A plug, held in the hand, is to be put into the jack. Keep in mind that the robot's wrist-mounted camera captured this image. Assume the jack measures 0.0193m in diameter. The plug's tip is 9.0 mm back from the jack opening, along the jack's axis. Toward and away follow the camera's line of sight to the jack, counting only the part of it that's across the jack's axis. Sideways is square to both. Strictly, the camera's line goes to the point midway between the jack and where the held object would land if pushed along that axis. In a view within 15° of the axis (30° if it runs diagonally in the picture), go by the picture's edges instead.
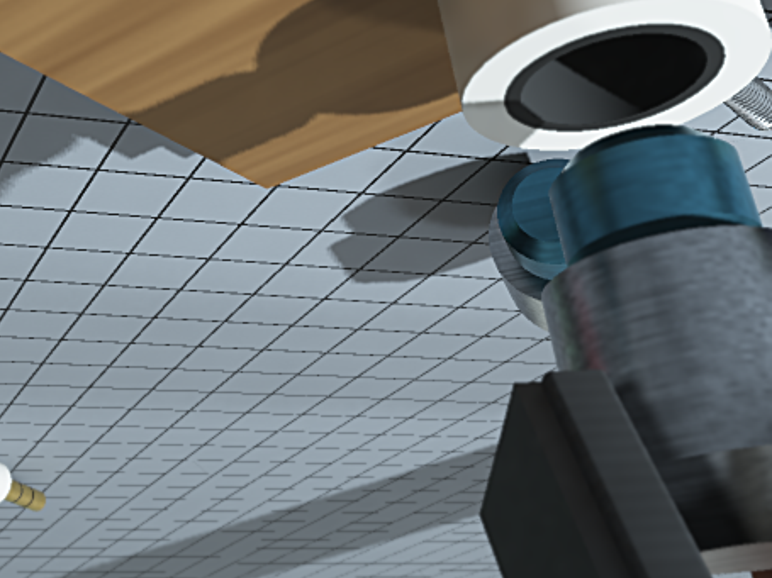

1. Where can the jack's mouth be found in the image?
(612, 81)

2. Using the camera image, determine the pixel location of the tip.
(635, 153)

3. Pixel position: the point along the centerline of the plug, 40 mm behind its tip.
(750, 548)

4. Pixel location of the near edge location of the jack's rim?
(600, 40)

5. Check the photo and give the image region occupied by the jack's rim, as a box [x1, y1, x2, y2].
[520, 32, 707, 124]

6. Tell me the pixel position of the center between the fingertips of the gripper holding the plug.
(708, 439)

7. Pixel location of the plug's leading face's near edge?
(627, 128)

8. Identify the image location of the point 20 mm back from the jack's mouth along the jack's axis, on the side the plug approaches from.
(662, 250)

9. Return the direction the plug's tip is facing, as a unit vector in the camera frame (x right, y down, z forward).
[-0.05, -0.87, 0.49]

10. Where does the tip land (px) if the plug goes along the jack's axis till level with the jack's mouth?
(613, 80)

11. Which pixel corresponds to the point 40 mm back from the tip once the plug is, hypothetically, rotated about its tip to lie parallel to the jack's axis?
(751, 548)
